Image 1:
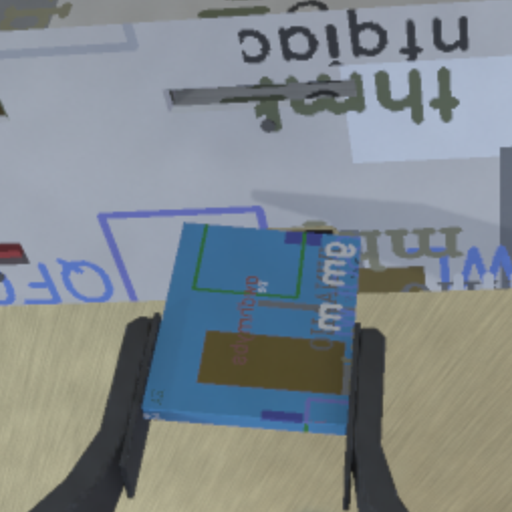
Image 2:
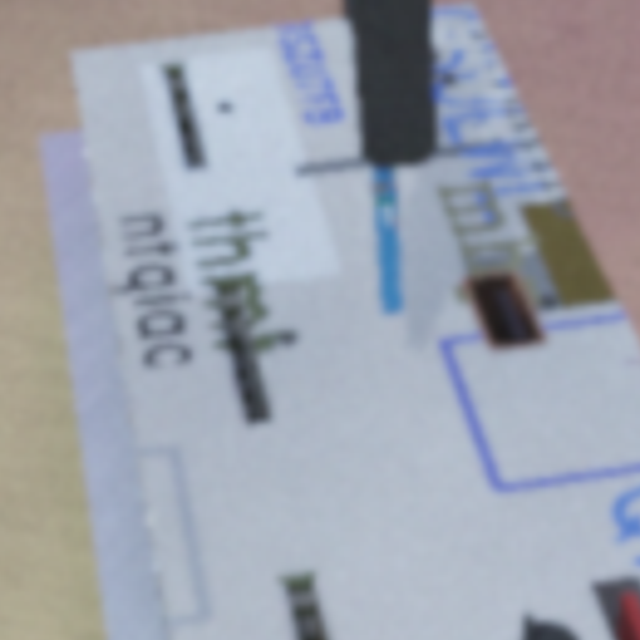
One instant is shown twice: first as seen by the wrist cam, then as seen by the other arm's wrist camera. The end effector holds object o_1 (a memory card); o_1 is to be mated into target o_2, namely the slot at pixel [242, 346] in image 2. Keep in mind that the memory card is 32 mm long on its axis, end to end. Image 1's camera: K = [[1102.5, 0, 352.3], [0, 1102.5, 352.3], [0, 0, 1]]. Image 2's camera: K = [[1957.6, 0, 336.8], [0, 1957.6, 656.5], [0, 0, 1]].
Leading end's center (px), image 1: (272, 234)
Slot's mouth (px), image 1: (262, 96)
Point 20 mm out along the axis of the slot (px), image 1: (244, 202)
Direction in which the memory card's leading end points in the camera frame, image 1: [0.05, -0.76, 0.65]
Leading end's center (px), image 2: (389, 244)
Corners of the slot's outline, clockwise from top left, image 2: (213, 281), (238, 278), (273, 417), (246, 421)
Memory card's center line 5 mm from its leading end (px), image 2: (386, 200)
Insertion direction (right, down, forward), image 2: [0.04, 0.71, 0.70]
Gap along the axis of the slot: 10 mm
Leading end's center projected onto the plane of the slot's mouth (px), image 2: (391, 327)
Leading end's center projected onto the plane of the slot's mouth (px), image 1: (279, 184)
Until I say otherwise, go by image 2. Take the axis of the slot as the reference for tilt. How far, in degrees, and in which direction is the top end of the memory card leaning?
1.9° to the left
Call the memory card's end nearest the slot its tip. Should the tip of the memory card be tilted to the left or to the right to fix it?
The tip should be tilted to the left.
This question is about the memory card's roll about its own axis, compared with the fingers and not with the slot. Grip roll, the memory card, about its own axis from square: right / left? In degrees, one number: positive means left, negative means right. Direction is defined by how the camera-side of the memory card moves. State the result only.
3.1
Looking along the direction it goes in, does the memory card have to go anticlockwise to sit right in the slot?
Yes
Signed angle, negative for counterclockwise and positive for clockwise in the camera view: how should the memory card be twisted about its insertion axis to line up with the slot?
-9.9°
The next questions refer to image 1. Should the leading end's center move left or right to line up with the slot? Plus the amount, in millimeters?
4 mm left
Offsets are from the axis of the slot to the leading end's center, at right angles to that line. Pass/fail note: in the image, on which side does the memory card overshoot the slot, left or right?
Right
